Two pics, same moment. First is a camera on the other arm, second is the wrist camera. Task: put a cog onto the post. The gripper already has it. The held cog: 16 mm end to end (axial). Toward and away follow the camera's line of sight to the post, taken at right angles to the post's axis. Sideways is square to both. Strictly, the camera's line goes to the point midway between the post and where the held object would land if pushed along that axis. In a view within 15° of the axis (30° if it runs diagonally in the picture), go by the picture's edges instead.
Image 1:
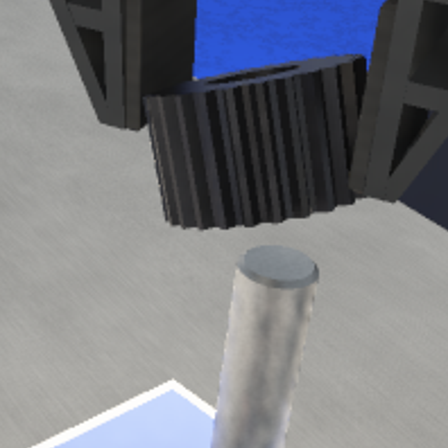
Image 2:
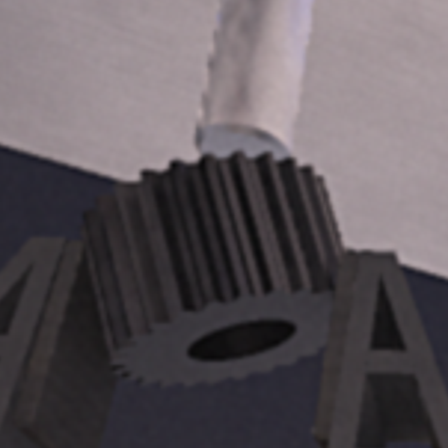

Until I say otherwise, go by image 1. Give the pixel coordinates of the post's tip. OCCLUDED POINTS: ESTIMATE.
(279, 262)
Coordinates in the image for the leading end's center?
(270, 201)
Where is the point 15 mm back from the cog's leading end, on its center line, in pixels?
(253, 84)
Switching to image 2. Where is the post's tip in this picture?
(241, 155)
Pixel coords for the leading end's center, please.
(208, 213)
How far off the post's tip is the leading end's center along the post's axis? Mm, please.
13 mm
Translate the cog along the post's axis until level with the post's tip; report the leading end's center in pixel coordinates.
(225, 117)
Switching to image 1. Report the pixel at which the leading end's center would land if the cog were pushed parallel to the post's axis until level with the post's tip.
(256, 286)
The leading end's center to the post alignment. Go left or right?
right
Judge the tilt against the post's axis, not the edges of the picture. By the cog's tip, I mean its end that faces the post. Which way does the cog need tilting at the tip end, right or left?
Left
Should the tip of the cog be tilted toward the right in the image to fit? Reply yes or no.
no
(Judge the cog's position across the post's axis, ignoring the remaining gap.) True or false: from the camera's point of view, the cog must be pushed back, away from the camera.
True
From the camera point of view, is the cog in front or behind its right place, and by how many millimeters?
In front, 8 mm
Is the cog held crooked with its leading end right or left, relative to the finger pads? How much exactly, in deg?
right, 20°
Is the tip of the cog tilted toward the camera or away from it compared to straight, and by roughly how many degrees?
Toward the camera, 13°
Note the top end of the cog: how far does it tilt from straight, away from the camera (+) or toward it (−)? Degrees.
13°
